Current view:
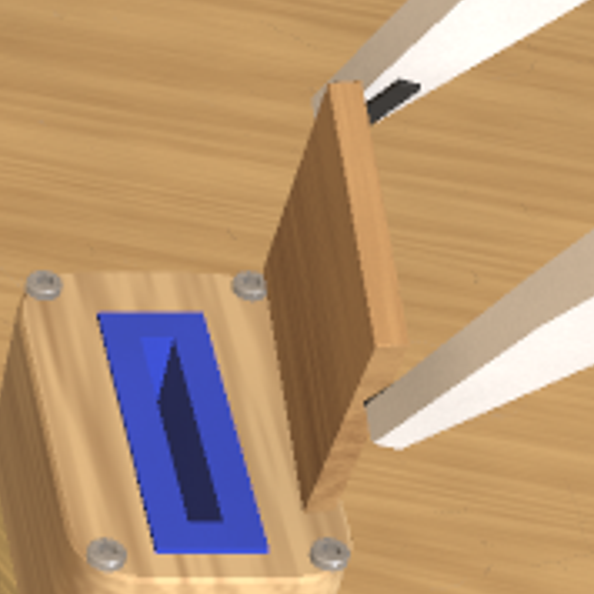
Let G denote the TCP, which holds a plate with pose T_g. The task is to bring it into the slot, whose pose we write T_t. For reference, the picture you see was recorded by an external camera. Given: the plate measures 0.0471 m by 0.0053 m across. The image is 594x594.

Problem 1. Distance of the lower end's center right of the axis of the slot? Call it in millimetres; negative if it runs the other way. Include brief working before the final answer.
Lower end at (297, 389), slot at (180, 426)
Gap along the axis ≈ 10.2 mm
Pushed straight in, it lands at (284, 433)
Its miss has a component of 102.1 px right
Scale that way ≈ 5.82 px/mm
Offset = 102.1 / 5.82 = 17.5 mm
=> 17.5

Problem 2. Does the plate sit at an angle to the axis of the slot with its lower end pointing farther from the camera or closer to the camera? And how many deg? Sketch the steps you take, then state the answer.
If it were straight, the plate would be seen about 50° from end-on
It's seen about 29° from end-on
Its top leans 50 - 29 = 21° closer to the camera, so its lower end points farther from the camera
=> 21° farther
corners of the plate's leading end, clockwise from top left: (262, 270), (292, 267), (334, 511), (303, 513)
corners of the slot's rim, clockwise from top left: (140, 336), (173, 336), (223, 521), (188, 522)
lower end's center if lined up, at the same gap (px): (192, 382)
